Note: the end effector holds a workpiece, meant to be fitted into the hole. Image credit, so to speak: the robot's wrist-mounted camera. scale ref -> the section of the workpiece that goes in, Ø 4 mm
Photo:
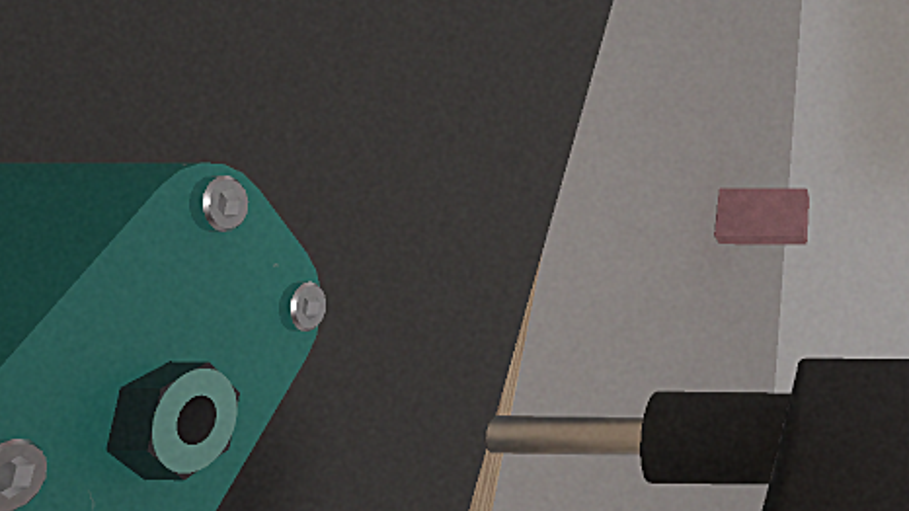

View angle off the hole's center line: 51 deg
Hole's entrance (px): (196, 420)
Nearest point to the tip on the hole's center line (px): (422, 422)
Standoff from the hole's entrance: 21.6 mm
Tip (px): (489, 434)

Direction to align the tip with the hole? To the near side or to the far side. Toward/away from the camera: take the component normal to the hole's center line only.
Near side

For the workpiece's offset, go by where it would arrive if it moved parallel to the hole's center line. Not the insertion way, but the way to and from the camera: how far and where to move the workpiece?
13.6 mm closer to the camera

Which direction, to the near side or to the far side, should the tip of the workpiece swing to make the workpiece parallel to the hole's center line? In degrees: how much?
0 deg
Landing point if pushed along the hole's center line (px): (294, 432)
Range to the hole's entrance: 10.6 cm
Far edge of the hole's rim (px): (215, 420)
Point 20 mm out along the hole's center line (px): (405, 422)
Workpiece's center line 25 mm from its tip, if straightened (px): (719, 436)
